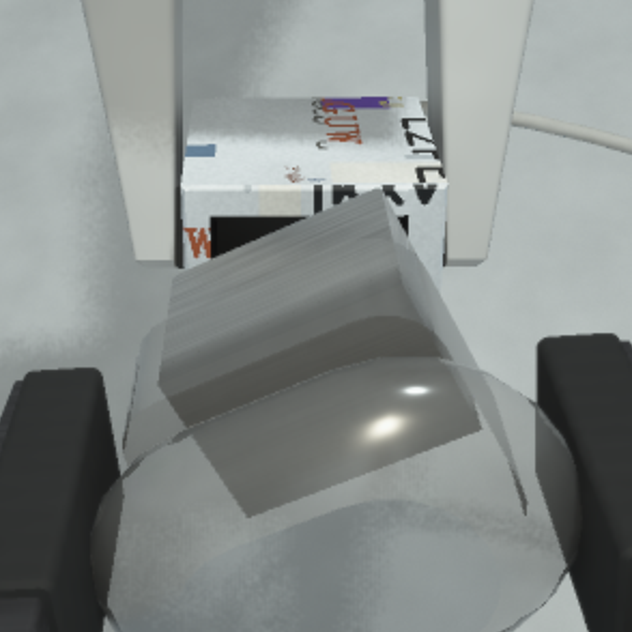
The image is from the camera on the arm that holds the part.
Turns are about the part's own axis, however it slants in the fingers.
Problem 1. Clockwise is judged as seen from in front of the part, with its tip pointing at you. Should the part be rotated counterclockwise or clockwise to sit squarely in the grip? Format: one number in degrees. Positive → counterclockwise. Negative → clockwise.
22
